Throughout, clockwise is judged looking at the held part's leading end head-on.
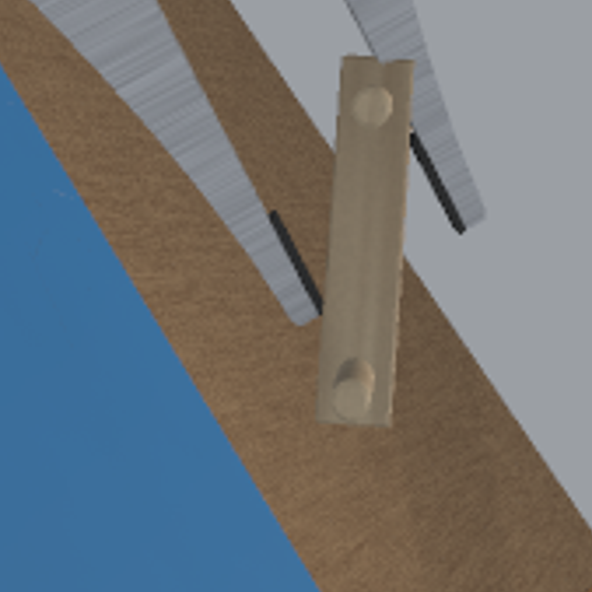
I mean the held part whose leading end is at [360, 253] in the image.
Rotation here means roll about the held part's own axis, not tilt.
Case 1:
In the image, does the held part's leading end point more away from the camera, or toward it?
toward
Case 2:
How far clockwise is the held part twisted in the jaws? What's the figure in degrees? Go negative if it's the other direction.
32
